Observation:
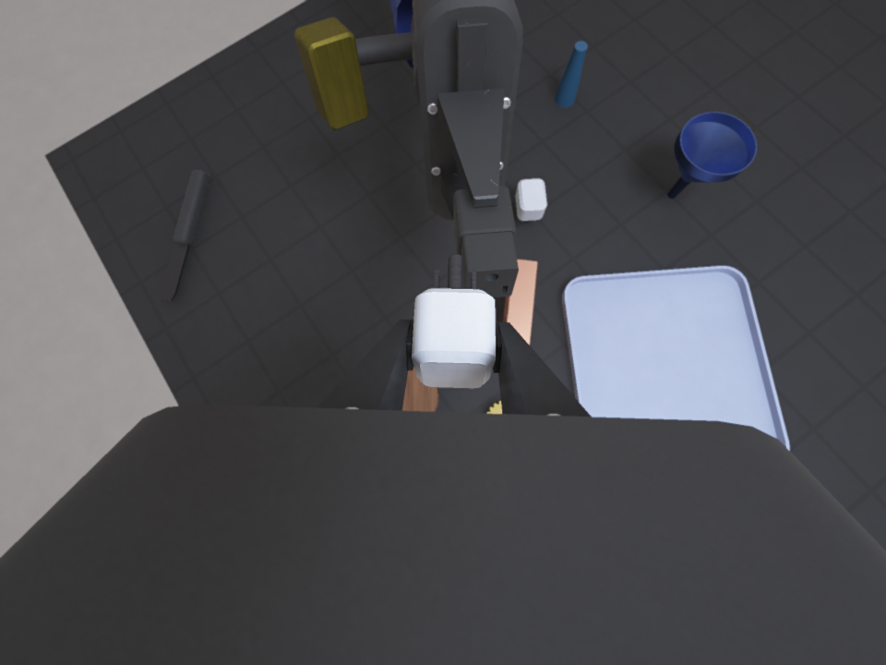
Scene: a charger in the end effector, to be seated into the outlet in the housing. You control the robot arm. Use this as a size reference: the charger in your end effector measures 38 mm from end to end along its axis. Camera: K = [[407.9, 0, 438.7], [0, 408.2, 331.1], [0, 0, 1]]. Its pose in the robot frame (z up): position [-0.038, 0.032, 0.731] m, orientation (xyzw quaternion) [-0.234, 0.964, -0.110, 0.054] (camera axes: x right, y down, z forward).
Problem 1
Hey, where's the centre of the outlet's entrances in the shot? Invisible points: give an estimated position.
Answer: (490, 285)

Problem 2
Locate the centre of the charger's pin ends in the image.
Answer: (455, 266)

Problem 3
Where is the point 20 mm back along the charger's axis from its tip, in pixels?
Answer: (454, 320)

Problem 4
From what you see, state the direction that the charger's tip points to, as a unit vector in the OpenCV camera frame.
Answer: [0.04, -0.92, 0.38]

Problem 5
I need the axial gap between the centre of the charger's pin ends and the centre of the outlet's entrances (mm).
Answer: 5.3

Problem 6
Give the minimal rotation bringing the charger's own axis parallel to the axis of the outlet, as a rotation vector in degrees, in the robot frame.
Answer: [1, -1, 6]

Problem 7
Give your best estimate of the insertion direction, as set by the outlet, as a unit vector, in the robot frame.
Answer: [0.53, -0.83, -0.16]

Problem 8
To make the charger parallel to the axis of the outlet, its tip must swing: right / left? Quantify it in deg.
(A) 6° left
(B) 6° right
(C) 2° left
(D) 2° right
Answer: A

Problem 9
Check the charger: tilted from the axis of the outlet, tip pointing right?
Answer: yes

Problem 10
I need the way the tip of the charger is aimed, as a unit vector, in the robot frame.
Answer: [0.43, -0.89, -0.15]

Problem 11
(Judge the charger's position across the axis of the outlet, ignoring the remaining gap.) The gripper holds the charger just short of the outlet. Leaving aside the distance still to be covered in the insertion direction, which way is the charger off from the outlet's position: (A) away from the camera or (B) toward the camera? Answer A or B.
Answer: B

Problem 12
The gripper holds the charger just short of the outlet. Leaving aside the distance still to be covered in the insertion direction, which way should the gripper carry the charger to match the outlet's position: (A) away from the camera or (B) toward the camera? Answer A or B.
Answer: A

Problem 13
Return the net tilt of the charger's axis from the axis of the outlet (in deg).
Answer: 6

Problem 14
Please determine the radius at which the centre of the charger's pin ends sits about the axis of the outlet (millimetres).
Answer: 28.1
